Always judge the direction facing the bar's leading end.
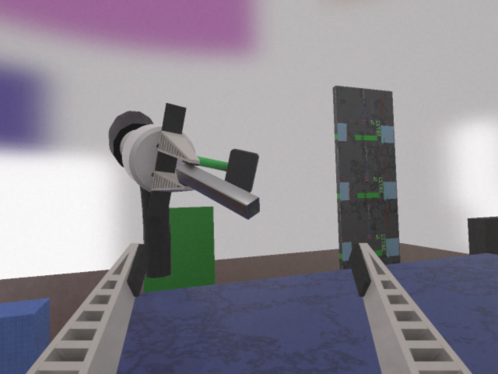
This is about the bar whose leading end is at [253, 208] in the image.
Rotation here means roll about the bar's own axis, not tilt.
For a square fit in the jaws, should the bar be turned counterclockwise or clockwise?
clockwise
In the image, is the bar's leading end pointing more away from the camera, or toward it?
toward
